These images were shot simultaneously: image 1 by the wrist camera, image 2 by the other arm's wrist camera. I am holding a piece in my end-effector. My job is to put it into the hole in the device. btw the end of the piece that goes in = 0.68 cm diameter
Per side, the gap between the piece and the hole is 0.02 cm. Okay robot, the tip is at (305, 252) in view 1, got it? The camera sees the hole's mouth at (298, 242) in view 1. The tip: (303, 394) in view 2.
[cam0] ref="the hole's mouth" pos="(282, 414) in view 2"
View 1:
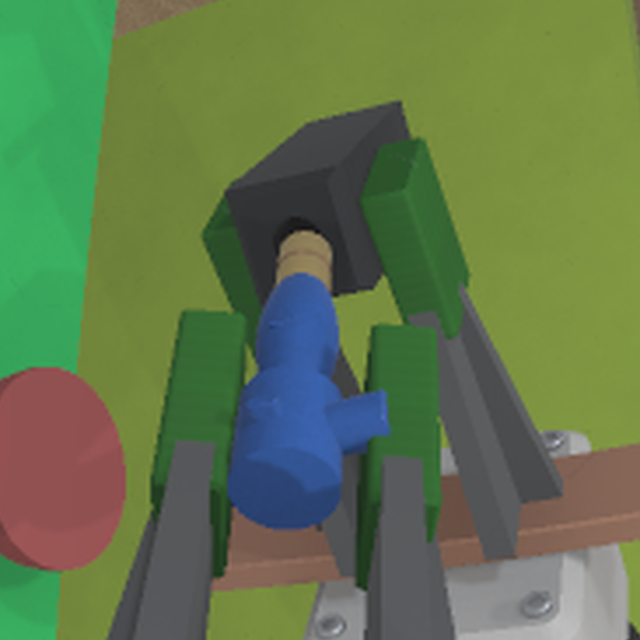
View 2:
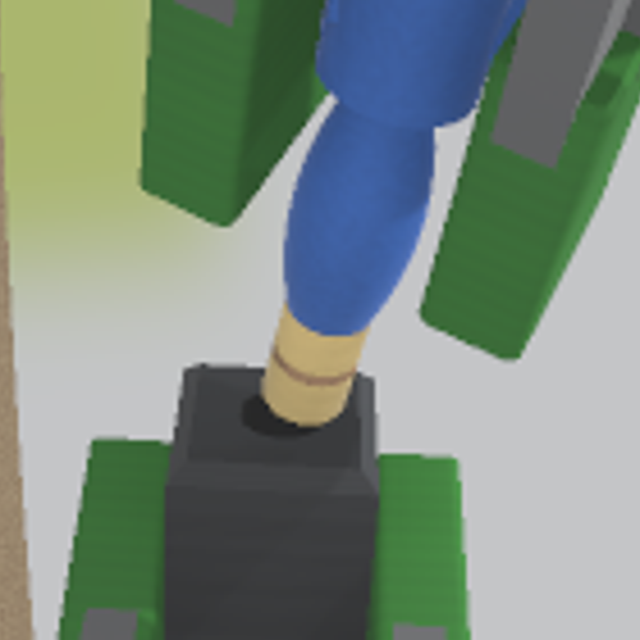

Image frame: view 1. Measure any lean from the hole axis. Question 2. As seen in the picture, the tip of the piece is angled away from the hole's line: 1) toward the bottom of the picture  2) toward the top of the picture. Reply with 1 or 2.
2
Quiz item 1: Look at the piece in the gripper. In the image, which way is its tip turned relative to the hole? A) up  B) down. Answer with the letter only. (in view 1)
A
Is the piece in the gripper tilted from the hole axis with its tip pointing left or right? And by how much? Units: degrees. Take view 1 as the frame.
13° left
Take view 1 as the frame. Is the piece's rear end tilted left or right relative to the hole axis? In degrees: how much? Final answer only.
13° right
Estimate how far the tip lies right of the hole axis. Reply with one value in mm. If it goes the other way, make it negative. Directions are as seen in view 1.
2
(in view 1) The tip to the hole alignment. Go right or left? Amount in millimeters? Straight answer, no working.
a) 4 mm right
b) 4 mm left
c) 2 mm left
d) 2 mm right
c
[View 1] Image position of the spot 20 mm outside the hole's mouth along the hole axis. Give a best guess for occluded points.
(251, 295)
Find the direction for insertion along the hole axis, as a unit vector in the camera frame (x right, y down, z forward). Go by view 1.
[0.25, -0.22, 0.94]
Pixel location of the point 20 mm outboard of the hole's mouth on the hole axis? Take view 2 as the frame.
(294, 193)
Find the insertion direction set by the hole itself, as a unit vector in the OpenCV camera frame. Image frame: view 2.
[-0.06, 0.92, 0.39]
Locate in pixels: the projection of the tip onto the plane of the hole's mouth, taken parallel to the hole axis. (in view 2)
(301, 420)
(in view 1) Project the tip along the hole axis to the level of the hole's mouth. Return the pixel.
(310, 246)
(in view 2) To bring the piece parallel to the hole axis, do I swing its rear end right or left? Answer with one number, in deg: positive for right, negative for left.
-9
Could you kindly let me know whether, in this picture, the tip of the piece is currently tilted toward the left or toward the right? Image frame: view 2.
The tip is tilted toward the left.
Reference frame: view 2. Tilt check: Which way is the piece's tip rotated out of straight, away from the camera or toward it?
The tip is rotated 15° away from the camera.
